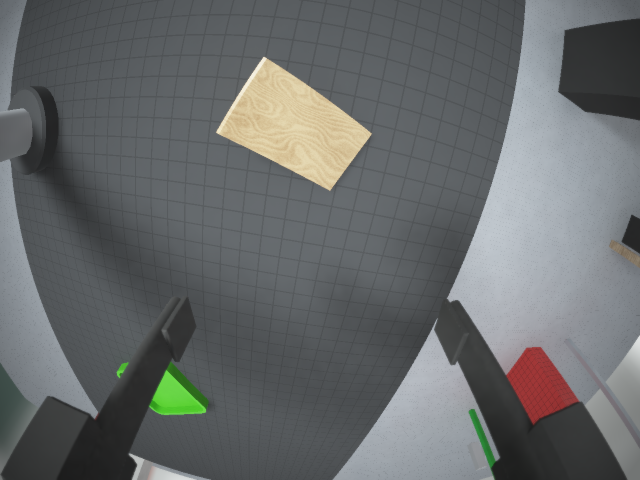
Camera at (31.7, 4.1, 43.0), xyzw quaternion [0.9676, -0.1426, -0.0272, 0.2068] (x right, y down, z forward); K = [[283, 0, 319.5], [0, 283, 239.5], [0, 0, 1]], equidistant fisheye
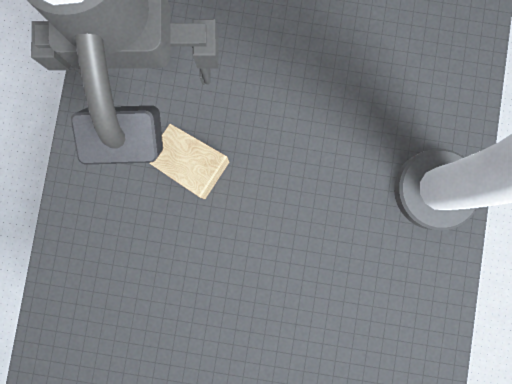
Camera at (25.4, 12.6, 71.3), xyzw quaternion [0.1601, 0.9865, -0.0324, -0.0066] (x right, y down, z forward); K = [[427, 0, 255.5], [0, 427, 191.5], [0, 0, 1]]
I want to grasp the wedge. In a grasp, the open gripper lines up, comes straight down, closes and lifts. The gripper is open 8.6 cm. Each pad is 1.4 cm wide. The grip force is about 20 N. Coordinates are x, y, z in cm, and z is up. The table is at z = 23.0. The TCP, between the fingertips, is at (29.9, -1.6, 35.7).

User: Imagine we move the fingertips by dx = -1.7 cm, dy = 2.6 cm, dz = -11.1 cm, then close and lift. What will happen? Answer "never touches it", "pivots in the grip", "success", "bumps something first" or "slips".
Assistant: never touches it

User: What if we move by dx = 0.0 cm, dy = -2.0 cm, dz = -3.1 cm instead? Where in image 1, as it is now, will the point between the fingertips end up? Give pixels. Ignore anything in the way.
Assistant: (328, 307)

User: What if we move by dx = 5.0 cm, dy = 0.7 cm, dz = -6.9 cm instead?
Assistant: (402, 198)
